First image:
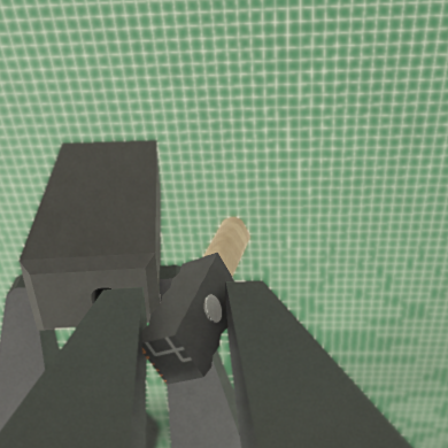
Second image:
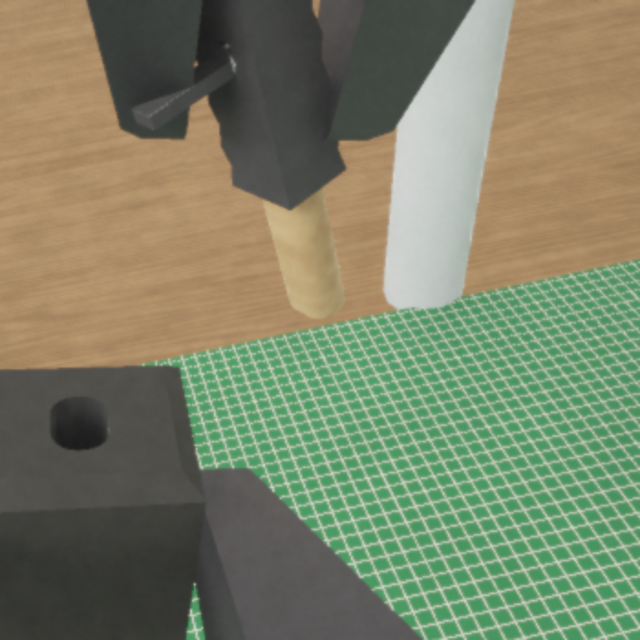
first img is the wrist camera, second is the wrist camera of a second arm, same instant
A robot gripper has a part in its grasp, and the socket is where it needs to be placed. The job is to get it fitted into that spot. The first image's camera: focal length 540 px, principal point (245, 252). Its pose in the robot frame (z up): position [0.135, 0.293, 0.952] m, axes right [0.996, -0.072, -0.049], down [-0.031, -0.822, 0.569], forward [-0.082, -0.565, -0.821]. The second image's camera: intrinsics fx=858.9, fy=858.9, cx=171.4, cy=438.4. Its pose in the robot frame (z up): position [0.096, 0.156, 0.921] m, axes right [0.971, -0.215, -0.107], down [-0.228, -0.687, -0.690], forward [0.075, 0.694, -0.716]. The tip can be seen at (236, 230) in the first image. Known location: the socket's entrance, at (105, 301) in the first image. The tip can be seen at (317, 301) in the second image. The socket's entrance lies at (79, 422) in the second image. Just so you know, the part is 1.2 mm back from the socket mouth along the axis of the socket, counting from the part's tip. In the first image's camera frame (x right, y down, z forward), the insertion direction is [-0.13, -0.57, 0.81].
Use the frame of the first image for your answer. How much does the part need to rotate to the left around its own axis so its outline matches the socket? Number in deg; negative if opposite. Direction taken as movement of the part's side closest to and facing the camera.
-29
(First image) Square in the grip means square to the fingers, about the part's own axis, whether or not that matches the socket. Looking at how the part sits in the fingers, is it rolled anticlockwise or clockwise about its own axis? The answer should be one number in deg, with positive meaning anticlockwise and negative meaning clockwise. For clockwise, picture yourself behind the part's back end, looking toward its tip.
29
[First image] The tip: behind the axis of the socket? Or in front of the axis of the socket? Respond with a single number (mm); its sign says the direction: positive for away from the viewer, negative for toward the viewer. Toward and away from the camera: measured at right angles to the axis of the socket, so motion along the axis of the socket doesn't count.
-19
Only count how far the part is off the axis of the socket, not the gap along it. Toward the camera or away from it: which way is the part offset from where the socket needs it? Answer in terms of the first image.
Toward
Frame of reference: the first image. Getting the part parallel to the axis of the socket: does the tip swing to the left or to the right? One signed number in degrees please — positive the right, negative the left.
-21
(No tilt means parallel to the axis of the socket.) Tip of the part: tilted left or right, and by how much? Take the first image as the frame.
Right by 21°
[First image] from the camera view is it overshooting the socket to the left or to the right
to the right
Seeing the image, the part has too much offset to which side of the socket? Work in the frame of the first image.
The right
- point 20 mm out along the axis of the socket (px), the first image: (96, 368)
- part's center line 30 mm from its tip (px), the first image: (188, 324)
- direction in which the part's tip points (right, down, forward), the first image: [0.25, -0.55, 0.80]
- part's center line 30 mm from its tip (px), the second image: (260, 60)
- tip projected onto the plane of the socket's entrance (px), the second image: (315, 310)
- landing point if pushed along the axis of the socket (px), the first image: (235, 227)
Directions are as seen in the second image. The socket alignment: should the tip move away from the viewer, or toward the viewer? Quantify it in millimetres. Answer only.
toward, 24 mm
